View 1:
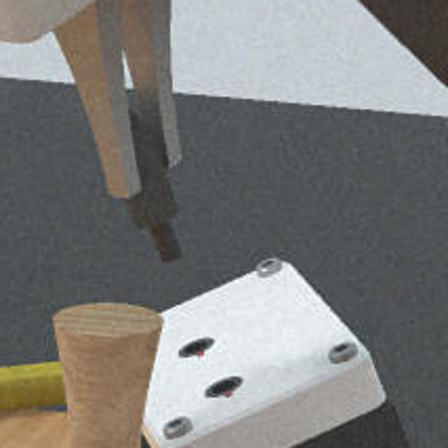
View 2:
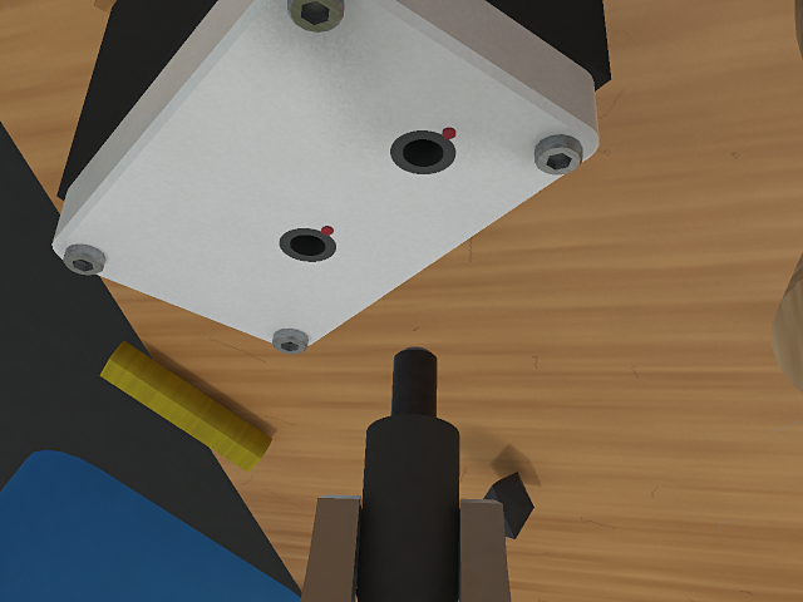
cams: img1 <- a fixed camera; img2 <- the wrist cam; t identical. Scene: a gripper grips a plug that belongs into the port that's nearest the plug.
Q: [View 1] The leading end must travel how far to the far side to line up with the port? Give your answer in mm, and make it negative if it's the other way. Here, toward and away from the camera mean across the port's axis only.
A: 0
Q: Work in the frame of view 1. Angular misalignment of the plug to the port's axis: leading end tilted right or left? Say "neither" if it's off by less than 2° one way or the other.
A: neither
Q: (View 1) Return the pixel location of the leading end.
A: [173, 259]
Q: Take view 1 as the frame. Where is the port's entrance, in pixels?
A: [223, 387]
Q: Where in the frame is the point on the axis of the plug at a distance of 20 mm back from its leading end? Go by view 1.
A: [143, 182]
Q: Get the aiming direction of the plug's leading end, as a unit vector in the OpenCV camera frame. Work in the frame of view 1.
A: [0.34, 0.92, 0.19]
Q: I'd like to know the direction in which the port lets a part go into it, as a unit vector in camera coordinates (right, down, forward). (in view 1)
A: [0.34, 0.92, 0.19]
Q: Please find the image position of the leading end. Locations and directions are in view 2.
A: [415, 354]
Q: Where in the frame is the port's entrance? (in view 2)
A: [423, 153]
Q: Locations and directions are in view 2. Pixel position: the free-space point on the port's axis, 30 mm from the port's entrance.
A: [416, 332]
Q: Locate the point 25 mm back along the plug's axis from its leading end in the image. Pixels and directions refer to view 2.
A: [408, 549]
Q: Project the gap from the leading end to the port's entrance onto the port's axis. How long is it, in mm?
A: 33 mm
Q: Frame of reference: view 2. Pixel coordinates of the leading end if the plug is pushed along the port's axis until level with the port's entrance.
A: [422, 152]
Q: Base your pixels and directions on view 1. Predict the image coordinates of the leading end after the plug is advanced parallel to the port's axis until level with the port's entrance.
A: [223, 387]
